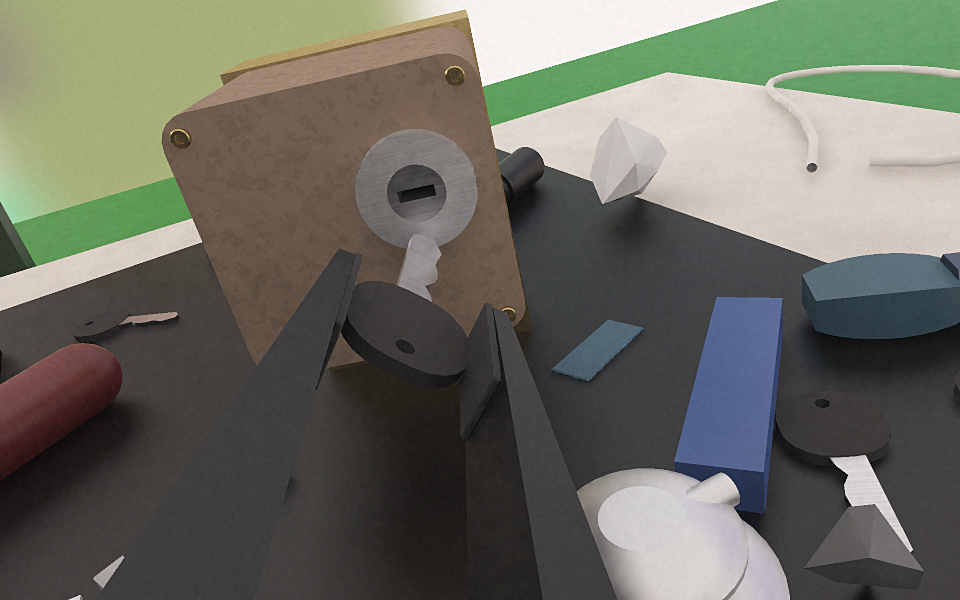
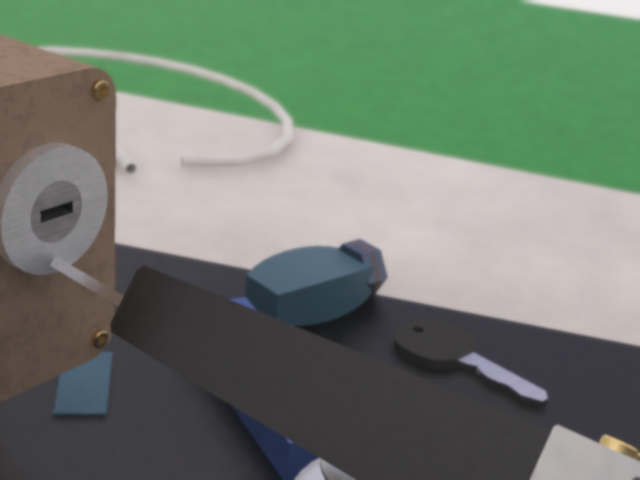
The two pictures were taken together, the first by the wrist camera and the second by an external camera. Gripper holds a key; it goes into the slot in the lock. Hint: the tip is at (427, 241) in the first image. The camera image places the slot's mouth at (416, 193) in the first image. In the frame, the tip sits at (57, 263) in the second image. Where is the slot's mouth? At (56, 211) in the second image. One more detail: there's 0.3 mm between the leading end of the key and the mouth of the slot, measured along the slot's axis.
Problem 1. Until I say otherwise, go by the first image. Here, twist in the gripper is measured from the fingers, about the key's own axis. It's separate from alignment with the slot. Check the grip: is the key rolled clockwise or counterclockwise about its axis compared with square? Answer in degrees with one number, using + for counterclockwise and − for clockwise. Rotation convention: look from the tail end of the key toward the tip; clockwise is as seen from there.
-5
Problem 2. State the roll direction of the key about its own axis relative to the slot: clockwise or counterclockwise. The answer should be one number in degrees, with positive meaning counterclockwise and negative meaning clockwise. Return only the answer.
-41
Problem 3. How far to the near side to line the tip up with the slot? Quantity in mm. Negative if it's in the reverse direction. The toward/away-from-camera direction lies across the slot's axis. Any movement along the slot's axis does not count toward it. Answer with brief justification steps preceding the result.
The first image: tip at (427, 241), slot at (416, 193)
The second image: tip at (57, 263), slot at (56, 211)
Let g be the gap along the axis, d the offset away from the first image's camera, and s the offset to the right in the first image
s ≈ 3.8 mm
In the first image it looks 11.5 mm out along the axis: 0.32 g + 0.95 d - 0.03 s = 11.5
In the second image it looks 5.1 mm out along the axis: 0.7 g + 0.19 d + 0.69 s = 5.1
Solving: g = 0.2 mm, d = 12.1 mm
Answer: +12.1
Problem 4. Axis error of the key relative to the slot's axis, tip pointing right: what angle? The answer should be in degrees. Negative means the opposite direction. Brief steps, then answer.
Tip at (427, 241)
50 mm back along its center line: (403, 344)
If it were straight, that would be at (421, 340)
The difference has a component of 17.4 px left
At about 5.25 px/mm, that's 17.4 / 5.25 = 3.3 mm
Its tail end leans asin(3.3 / 50) = 4° that way, so its tip points right
Answer: +4
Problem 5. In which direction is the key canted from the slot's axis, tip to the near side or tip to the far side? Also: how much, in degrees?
Near side, 1°
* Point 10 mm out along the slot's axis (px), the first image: (415, 207)
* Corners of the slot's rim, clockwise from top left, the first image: (396, 191), (433, 183), (436, 195), (400, 203)
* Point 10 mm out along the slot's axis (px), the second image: (86, 225)
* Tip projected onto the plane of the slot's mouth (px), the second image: (56, 263)
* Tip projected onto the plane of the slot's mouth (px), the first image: (427, 240)
